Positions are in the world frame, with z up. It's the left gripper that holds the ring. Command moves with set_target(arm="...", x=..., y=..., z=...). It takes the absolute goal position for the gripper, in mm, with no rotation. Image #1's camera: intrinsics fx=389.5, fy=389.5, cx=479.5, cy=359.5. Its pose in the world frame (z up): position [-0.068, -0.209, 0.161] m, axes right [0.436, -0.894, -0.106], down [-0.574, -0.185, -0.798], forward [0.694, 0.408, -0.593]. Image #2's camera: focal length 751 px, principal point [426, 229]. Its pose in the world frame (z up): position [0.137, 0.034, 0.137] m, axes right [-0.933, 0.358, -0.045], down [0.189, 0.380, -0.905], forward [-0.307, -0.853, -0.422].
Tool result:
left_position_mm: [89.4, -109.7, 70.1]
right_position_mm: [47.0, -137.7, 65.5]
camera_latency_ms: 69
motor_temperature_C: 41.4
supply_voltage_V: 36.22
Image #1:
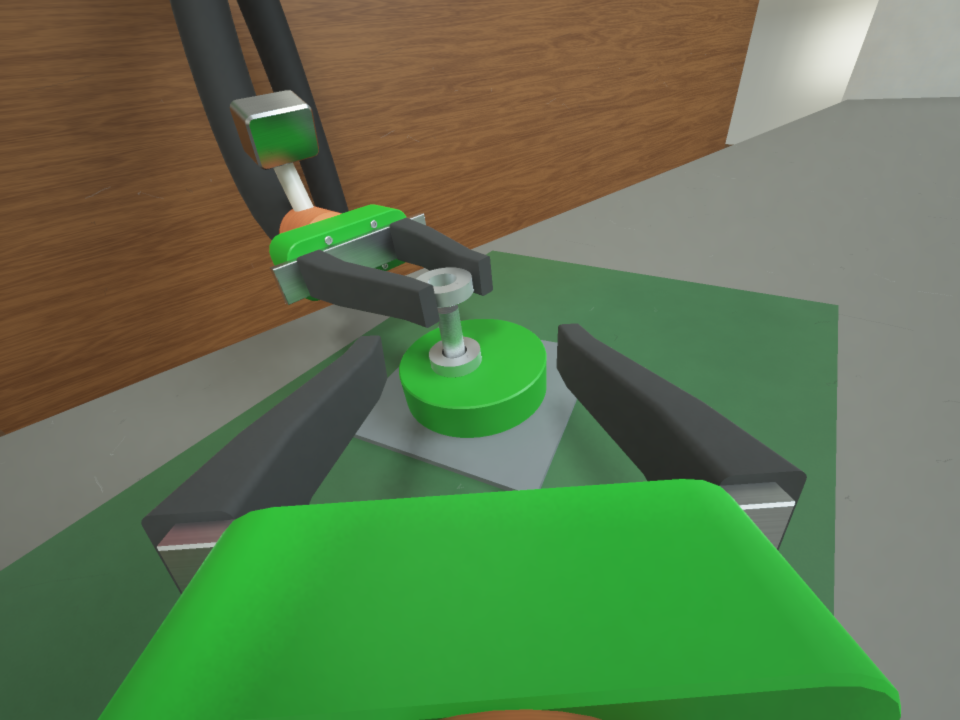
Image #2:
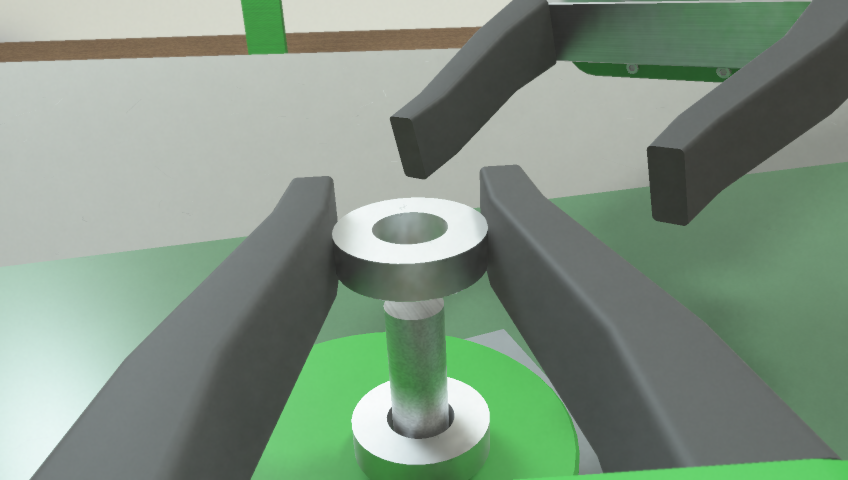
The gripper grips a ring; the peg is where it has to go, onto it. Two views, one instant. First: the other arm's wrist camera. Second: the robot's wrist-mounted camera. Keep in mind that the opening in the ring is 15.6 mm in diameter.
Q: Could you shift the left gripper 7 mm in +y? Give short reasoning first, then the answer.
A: Now at [89.4, -109.7, 70.1]
Move by [0.0, 7.0, 0.0]
x: 89.4 + 0.0 = 89.4
y: -109.7 + 7.0 = -102.7
z: 70.1 + 0.0 = 70.1
Answer: set_target(arm="left", x=89.4, y=-102.7, z=70.1)
